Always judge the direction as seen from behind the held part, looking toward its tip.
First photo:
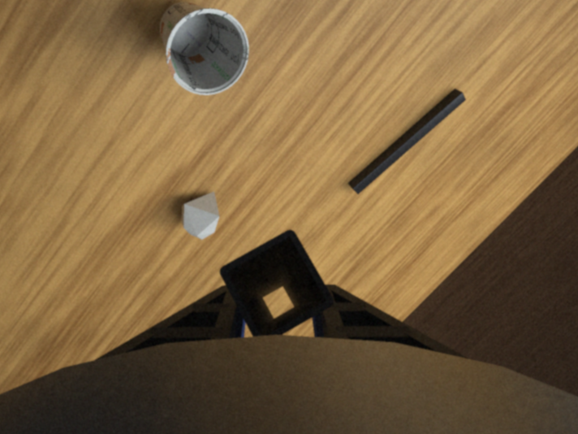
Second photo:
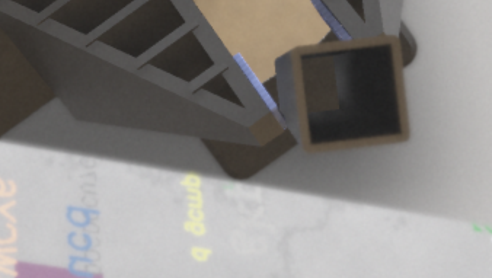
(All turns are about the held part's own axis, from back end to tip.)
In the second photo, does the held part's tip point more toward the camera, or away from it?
toward
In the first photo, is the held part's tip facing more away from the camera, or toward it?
away
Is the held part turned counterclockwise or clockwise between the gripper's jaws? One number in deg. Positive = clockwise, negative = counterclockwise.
-28.6
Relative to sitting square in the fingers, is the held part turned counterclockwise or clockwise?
counterclockwise
